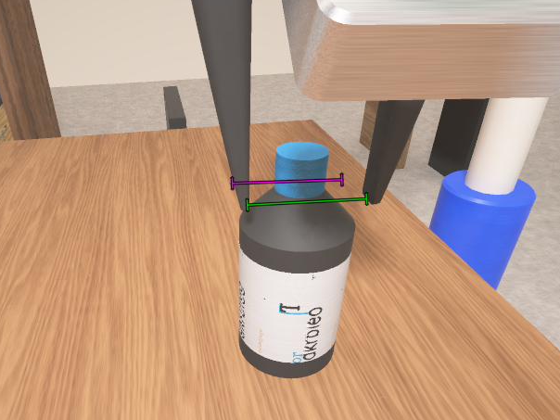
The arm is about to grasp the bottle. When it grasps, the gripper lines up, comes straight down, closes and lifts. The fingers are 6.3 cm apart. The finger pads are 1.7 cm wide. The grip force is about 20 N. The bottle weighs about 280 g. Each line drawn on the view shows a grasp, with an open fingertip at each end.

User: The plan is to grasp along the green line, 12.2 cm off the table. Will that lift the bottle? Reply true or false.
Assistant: false
